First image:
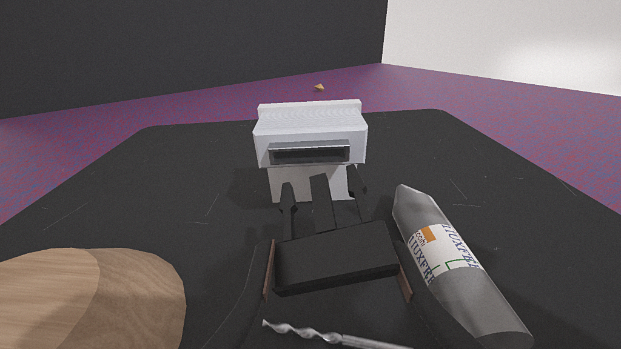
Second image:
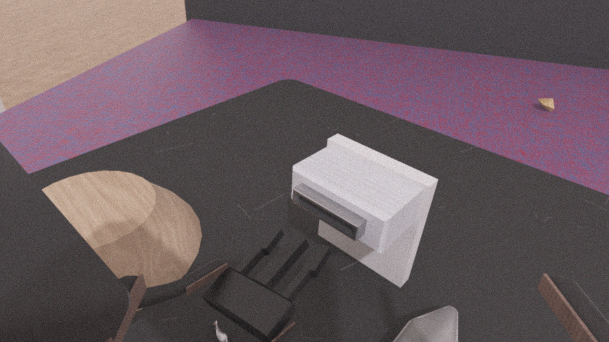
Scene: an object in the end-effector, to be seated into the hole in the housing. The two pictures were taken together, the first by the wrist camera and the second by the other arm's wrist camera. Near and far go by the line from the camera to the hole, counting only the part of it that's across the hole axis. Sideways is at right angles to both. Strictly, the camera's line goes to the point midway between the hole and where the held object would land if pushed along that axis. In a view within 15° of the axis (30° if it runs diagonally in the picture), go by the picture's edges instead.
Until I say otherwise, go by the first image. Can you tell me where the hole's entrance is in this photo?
(309,155)
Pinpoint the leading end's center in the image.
(318,177)
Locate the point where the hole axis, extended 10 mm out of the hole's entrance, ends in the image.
(309,165)
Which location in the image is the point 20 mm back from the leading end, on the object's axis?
(324,217)
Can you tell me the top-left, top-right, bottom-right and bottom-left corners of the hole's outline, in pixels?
(271,151), (346,148), (346,159), (273,162)
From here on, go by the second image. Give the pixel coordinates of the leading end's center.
(302,239)
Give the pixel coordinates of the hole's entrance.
(322,214)
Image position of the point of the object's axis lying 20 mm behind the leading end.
(272,273)
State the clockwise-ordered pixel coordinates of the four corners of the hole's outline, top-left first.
(295,192), (354,228), (352,237), (294,201)
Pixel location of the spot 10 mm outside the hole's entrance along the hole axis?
(308,224)
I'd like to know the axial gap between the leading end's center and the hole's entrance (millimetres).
18
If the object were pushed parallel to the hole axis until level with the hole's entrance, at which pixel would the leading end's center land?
(328,219)
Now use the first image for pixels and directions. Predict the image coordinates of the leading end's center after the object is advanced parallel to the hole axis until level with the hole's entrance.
(317,157)
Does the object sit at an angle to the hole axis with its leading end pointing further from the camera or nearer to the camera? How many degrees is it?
14° nearer
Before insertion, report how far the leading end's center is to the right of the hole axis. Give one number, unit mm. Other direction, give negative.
4
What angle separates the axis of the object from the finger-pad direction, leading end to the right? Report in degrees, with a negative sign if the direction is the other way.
-5
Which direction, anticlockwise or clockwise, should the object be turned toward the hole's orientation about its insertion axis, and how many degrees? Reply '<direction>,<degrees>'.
clockwise,15
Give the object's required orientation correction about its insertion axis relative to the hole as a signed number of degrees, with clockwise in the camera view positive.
15°
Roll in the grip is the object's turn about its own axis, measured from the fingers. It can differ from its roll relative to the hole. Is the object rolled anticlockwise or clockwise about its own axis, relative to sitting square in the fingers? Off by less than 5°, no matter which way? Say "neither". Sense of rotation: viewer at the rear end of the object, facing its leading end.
anticlockwise
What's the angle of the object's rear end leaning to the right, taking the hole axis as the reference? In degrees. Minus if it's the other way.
4
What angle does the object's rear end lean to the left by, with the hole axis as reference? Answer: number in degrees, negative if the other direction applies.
-4
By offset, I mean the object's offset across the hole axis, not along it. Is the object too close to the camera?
No.
